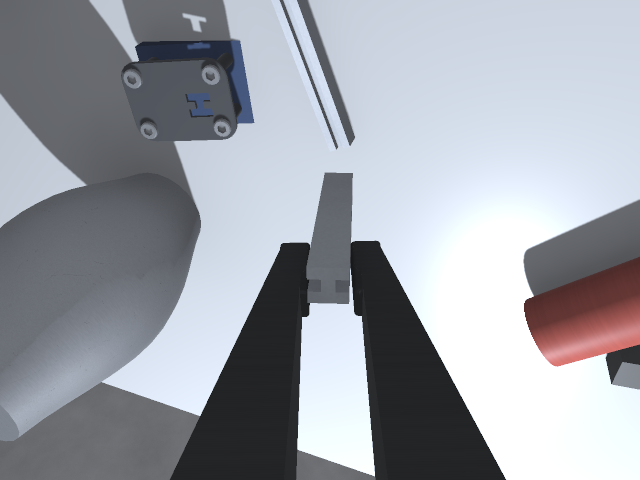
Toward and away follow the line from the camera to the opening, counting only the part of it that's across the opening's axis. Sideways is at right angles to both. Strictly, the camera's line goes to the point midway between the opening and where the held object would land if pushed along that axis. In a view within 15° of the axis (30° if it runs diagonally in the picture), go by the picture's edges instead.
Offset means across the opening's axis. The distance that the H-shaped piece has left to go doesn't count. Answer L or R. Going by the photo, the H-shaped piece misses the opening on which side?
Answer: R
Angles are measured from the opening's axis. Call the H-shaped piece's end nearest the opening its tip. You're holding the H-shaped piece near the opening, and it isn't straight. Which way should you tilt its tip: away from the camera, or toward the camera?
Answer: toward
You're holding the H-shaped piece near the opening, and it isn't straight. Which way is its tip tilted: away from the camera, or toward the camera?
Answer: away
